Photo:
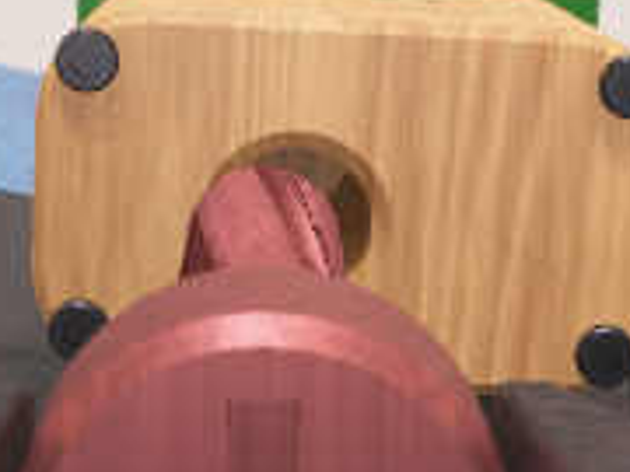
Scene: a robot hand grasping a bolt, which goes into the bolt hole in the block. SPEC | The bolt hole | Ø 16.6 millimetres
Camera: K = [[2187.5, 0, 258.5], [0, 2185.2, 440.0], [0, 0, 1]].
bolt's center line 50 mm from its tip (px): (262, 356)
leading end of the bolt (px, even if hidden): (262, 239)
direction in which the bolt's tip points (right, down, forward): [0.00, -0.28, 0.96]
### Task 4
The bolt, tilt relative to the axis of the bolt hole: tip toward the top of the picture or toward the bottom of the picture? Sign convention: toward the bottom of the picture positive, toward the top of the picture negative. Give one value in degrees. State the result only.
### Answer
-1
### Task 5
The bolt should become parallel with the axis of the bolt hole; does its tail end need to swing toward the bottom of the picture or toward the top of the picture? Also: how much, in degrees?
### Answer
up, 1°
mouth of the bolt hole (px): (294, 227)
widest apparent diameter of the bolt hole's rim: 156 px
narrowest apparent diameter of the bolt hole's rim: 153 px
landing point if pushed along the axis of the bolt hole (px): (262, 227)
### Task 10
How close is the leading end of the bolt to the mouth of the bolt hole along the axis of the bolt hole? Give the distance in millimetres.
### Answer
Unclear from nearly end-on: about 0 to 12 mm. A look from the side would settle it.
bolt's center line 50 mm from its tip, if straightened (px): (263, 348)
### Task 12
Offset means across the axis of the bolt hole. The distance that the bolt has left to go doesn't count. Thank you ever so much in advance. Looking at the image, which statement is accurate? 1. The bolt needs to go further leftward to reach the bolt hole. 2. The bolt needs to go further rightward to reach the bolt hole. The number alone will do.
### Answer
2
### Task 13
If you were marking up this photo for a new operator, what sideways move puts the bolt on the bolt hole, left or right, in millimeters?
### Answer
Right, 3 mm
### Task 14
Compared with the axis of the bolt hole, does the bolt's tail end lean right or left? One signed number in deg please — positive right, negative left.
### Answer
0
